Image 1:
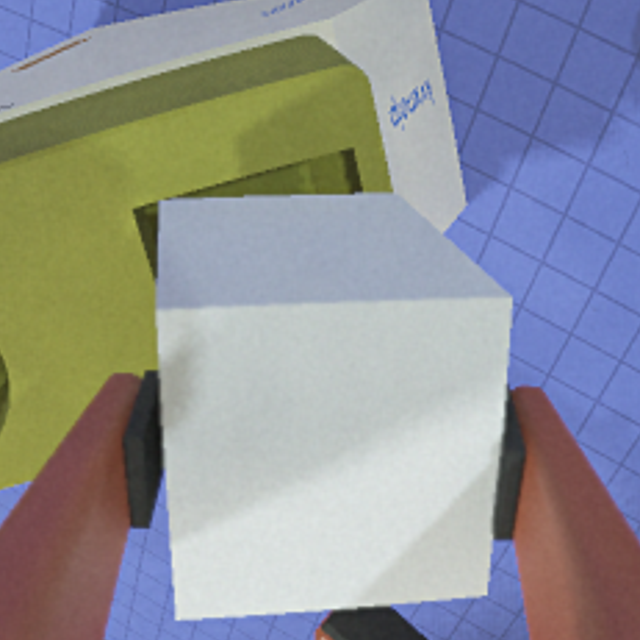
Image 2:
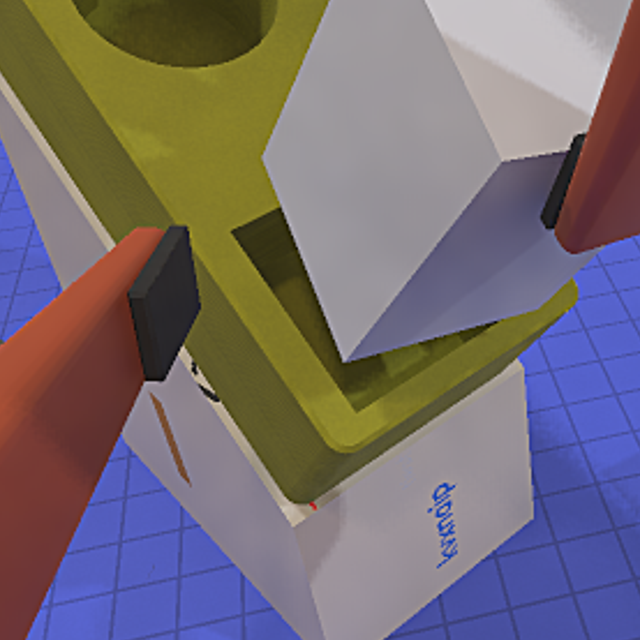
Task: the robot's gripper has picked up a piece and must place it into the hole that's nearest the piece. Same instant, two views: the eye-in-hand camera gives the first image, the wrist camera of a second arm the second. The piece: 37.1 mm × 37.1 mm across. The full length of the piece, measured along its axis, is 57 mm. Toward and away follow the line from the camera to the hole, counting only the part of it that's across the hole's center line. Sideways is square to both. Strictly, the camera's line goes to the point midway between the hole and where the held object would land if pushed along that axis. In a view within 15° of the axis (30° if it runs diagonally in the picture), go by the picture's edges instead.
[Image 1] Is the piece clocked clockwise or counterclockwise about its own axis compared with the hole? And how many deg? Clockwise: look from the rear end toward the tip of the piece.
Clockwise, 14°

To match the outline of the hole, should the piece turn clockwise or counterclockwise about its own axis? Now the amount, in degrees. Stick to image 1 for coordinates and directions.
Counterclockwise, 14°

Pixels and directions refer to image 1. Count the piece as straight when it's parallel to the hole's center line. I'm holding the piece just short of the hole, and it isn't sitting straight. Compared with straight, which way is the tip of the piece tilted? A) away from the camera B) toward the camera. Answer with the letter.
A

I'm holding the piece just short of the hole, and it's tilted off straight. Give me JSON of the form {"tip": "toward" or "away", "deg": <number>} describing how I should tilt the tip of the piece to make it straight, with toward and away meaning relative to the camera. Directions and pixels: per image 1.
{"tip": "toward", "deg": 6}
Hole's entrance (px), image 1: (270, 279)
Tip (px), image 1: (280, 310)
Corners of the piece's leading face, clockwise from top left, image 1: (159, 200), (397, 193), (390, 411), (170, 422)
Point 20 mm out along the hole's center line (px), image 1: (286, 326)
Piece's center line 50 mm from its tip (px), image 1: (327, 441)
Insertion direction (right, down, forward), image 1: [-0.17, -0.47, 0.87]
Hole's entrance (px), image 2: (381, 270)
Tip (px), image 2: (403, 235)
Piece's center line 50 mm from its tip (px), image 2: (539, 47)
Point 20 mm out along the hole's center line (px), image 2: (413, 219)
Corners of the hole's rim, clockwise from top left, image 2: (229, 231), (403, 146), (521, 306), (356, 413)
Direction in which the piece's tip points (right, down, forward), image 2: [-0.42, 0.46, 0.78]
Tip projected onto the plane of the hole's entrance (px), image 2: (382, 270)
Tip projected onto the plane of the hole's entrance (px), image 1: (269, 278)
